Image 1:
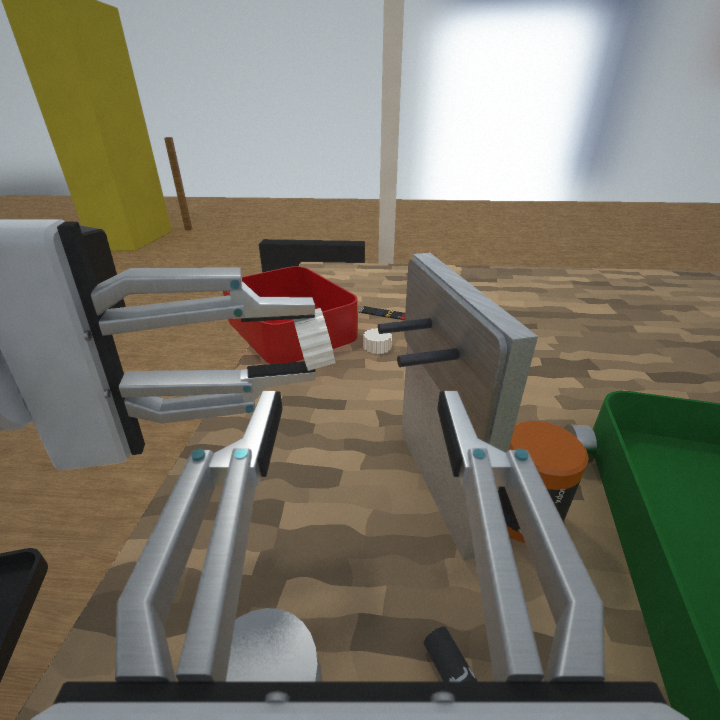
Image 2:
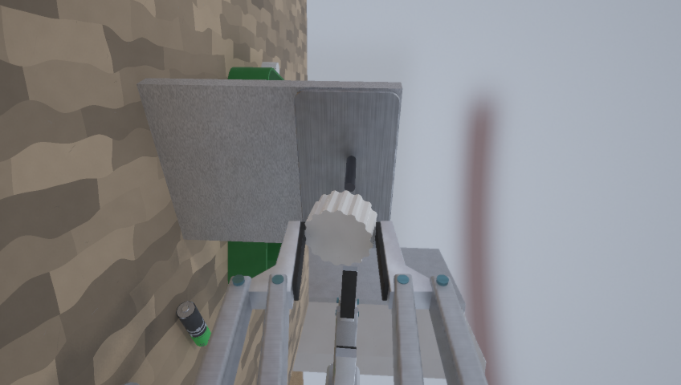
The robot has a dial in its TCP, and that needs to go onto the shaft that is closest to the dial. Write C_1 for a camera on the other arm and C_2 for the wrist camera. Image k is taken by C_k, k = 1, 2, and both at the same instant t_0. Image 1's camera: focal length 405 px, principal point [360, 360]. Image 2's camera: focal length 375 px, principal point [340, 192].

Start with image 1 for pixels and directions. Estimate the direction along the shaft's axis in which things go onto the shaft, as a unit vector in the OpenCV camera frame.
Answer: [0.97, -0.13, 0.20]
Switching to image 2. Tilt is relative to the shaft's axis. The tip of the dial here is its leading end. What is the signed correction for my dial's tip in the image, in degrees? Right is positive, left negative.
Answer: -10°
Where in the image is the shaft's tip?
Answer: [349, 187]
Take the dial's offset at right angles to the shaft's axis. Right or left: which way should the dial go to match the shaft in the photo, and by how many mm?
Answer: Right, 1.5 mm
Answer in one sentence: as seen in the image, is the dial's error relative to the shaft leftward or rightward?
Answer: Its error is leftward.
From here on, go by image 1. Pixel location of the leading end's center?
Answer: [327, 335]
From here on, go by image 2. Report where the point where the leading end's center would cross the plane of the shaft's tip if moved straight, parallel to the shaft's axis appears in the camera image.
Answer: [347, 185]
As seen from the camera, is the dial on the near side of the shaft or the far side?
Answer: near
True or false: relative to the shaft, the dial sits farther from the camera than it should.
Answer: False
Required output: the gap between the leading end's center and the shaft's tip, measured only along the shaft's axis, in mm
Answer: 30.6
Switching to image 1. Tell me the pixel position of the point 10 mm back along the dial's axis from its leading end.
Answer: [311, 340]
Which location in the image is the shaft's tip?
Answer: [379, 328]
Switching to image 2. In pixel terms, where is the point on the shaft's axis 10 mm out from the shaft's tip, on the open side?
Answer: [349, 197]
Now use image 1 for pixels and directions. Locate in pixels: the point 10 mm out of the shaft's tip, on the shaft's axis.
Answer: [362, 330]
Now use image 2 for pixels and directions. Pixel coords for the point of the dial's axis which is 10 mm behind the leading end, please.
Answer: [340, 230]
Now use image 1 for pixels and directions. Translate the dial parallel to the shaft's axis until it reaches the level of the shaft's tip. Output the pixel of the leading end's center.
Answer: [378, 329]
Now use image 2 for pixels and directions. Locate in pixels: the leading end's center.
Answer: [344, 218]
